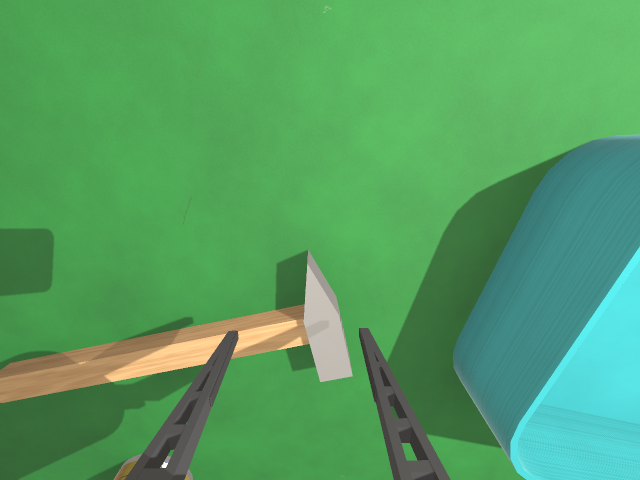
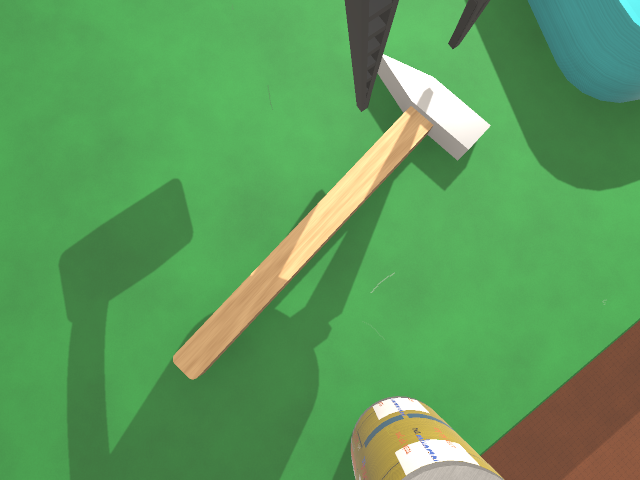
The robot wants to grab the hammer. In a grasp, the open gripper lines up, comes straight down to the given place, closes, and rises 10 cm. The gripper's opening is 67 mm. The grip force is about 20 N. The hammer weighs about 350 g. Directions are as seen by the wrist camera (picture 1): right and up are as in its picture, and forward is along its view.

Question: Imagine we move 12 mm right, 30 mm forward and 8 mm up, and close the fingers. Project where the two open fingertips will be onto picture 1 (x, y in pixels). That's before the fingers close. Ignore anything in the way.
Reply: (269, 307) and (370, 305)

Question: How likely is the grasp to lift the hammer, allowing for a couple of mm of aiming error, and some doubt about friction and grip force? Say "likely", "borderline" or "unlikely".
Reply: likely

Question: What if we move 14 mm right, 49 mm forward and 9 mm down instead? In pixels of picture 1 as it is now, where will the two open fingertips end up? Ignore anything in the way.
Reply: (277, 324) and (369, 322)

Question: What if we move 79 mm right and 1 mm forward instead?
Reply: (381, 333) and (499, 330)

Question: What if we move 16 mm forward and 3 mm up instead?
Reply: (246, 319) and (355, 317)

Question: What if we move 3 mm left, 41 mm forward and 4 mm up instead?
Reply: (251, 309) and (346, 307)

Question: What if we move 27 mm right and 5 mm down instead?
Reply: (287, 344) and (407, 341)

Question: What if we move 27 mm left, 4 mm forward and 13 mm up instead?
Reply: (192, 308) and (310, 306)
